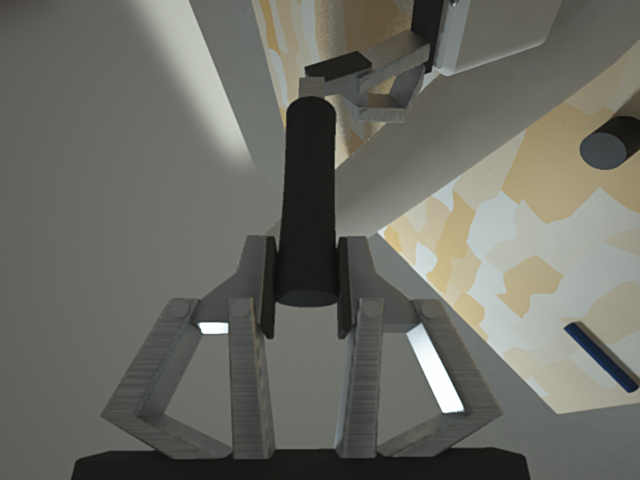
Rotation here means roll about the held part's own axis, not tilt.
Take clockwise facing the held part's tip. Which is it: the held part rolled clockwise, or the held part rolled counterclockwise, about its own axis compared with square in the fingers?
Clockwise
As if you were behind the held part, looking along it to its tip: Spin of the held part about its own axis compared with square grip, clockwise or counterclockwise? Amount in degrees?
4.8° counterclockwise
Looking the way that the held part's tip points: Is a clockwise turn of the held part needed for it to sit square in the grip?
Yes
